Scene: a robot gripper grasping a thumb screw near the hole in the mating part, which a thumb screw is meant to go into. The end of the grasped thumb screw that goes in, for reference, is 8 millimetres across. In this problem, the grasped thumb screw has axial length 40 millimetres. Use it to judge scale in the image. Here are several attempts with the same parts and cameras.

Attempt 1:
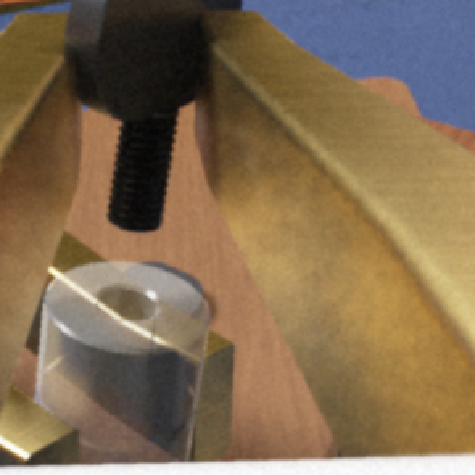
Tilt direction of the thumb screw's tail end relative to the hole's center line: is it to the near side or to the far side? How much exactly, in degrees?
0°
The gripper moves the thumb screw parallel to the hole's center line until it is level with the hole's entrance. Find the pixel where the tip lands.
(126, 288)

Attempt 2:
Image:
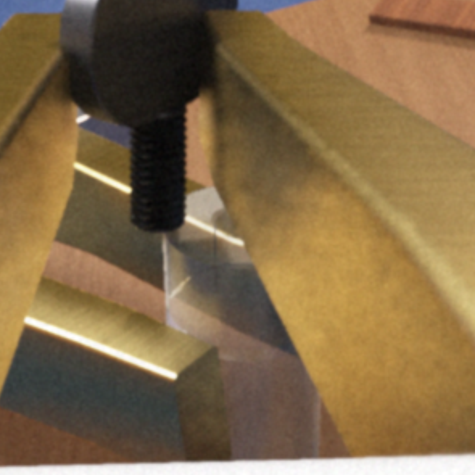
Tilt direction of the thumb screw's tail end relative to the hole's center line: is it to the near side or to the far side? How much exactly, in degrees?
3° to the far side
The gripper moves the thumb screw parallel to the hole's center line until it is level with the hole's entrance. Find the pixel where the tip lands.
(158, 232)

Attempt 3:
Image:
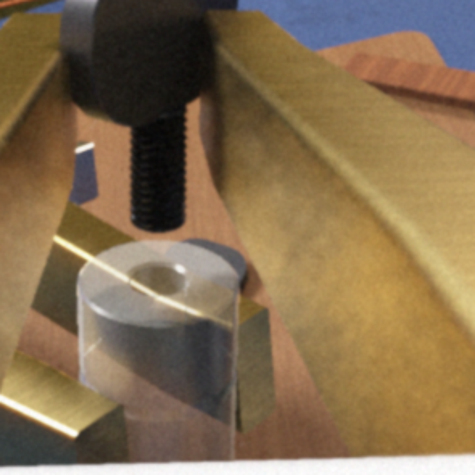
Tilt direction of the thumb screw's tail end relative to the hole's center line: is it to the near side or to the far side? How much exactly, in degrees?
0°
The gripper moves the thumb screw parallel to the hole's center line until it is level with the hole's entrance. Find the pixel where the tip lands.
(158, 278)

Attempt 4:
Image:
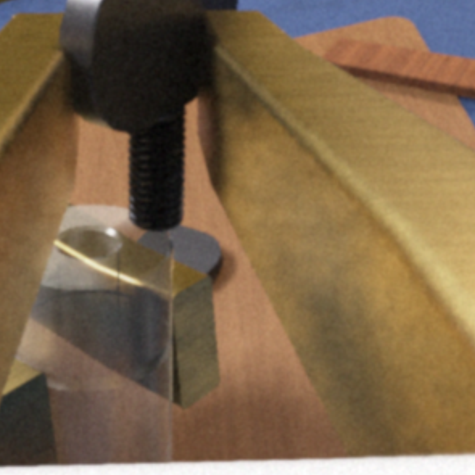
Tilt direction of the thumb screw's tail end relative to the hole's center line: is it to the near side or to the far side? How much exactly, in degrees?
4° to the near side
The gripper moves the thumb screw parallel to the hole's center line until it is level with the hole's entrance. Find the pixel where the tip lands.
(156, 221)

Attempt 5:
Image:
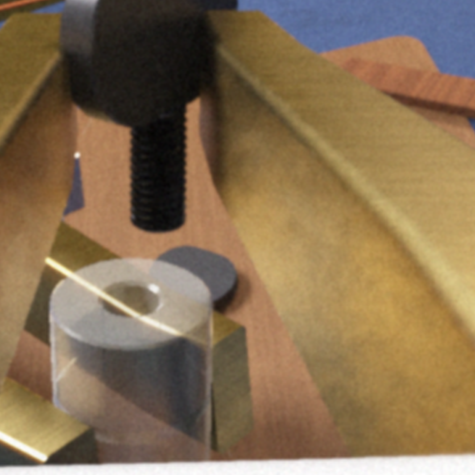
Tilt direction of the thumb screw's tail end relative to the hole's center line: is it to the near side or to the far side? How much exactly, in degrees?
0°
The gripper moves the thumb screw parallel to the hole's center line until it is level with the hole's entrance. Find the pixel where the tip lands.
(158, 290)

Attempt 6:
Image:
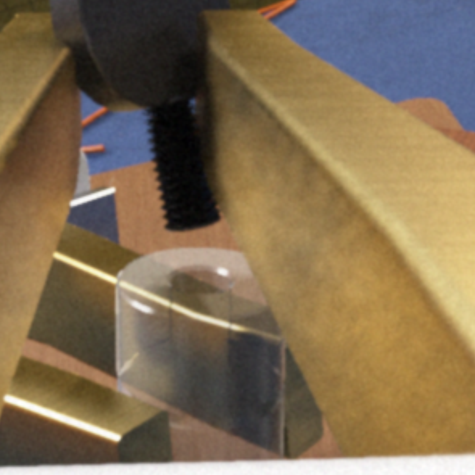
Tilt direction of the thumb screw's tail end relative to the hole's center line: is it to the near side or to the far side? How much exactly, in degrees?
9° to the far side
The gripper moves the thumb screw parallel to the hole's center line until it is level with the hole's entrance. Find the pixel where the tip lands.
(193, 282)

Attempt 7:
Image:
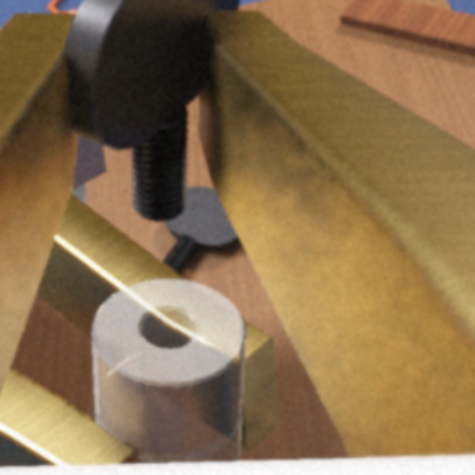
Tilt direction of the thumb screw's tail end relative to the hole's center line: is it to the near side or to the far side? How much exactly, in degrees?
8° to the near side
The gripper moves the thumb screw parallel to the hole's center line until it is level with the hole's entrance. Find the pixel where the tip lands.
(159, 304)
